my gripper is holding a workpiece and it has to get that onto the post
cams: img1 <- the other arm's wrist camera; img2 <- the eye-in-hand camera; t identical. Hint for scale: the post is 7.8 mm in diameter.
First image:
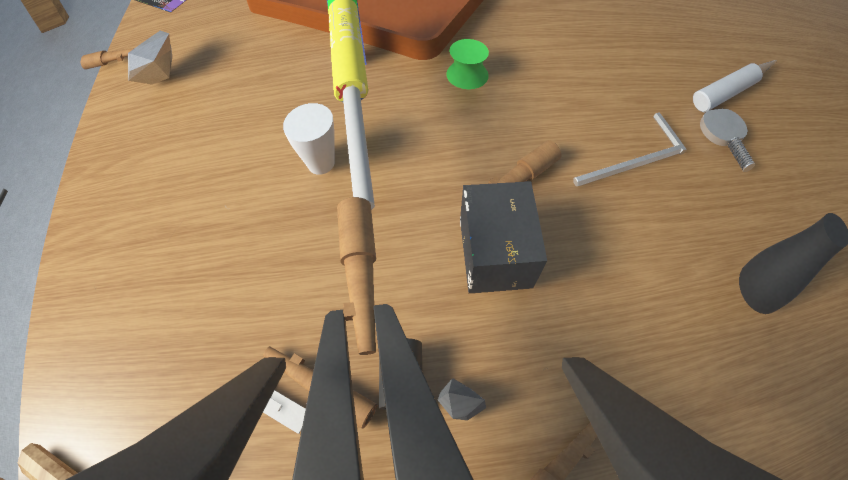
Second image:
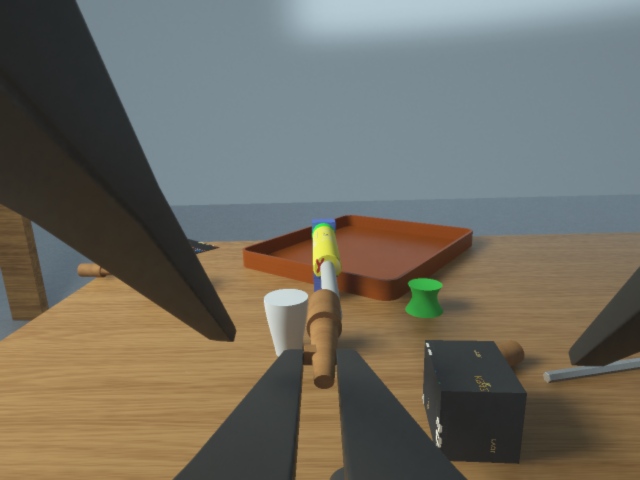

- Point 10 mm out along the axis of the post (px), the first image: (367, 229)
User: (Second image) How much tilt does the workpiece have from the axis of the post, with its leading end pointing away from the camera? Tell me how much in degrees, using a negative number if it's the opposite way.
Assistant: 0.7
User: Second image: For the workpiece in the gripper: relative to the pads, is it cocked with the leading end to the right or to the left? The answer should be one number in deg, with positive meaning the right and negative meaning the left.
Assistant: 0.7
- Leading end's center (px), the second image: (324, 303)
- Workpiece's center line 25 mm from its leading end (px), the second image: (324, 332)
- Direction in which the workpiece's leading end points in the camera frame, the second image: [0.01, -0.25, 0.97]
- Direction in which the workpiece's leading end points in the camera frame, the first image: [-0.14, -0.88, 0.46]
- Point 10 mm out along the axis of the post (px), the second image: (334, 327)
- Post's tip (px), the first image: (364, 206)
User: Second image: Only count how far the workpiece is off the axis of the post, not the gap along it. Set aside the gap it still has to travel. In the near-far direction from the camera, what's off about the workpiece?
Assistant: It's too near the camera.
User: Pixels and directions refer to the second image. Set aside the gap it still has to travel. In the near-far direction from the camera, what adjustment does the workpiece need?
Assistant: Move it farther from the camera.
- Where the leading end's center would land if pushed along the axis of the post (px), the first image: (353, 197)
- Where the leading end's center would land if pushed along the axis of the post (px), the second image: (324, 299)
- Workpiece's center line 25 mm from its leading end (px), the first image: (359, 268)
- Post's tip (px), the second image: (333, 316)
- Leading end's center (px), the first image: (354, 206)
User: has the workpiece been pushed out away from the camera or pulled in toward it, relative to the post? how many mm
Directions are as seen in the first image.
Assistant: pulled in toward the camera, 7.0 mm
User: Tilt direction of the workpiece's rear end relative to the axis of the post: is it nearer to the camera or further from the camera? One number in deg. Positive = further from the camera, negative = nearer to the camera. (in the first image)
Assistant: -0.5
